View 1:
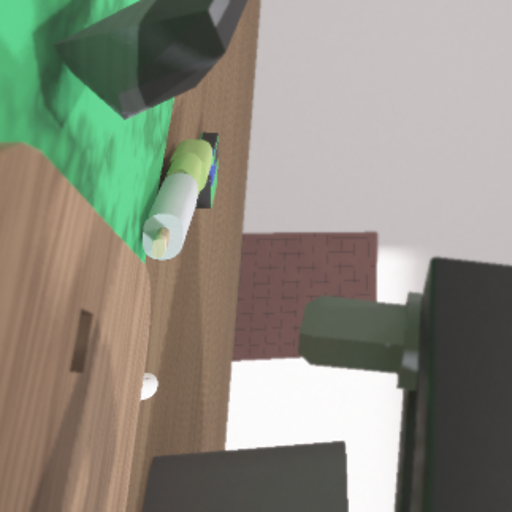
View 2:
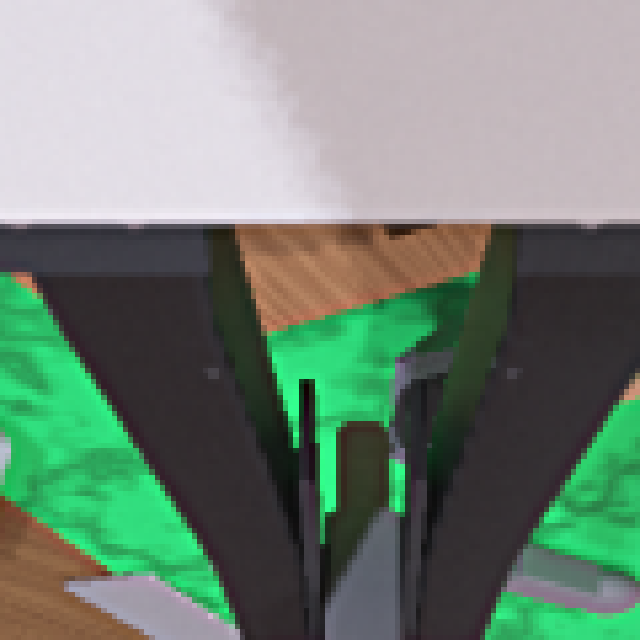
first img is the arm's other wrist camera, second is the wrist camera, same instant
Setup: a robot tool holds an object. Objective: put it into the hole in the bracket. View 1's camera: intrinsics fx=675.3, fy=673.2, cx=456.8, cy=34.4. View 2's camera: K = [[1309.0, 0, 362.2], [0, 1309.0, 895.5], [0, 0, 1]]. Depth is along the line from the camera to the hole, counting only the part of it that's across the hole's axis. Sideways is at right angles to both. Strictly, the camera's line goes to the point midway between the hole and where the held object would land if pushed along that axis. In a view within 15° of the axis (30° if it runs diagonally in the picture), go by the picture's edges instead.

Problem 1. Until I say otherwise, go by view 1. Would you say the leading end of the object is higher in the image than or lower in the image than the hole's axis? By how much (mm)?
0 mm
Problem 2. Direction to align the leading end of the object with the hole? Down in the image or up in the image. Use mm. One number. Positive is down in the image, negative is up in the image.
0
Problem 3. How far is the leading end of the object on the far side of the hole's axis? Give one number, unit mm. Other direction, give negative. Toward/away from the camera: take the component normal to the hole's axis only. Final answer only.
6
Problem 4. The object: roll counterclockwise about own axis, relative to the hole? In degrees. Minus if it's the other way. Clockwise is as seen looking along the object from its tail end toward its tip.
-31
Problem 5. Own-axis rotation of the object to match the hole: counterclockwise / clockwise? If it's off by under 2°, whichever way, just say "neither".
counterclockwise
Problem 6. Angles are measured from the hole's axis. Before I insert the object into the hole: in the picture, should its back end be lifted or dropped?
Lifted
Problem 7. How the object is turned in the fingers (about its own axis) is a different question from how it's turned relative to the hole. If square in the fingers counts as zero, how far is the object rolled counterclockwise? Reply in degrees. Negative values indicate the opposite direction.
-2
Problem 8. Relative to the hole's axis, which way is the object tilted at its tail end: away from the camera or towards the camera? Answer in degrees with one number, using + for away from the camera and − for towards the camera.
-6
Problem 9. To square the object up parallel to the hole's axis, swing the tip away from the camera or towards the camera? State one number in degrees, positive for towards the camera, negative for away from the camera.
6
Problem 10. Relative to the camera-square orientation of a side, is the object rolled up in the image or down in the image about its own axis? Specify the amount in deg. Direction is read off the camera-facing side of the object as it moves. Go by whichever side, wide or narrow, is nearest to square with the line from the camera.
up, 35°
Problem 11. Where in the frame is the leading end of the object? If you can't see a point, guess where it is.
[301, 328]
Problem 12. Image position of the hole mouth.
[82, 341]
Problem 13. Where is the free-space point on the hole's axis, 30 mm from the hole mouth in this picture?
[322, 330]
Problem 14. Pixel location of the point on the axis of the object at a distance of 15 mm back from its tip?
[404, 339]
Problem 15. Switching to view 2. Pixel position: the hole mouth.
[403, 216]
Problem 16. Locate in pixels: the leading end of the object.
[362, 433]
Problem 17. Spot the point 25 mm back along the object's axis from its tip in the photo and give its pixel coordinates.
[362, 607]
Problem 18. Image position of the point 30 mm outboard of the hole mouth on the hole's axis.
[400, 439]
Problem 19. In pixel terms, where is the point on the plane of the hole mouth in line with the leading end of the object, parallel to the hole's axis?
[366, 233]
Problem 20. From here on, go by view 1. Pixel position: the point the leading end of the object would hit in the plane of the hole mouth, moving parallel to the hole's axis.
[93, 337]
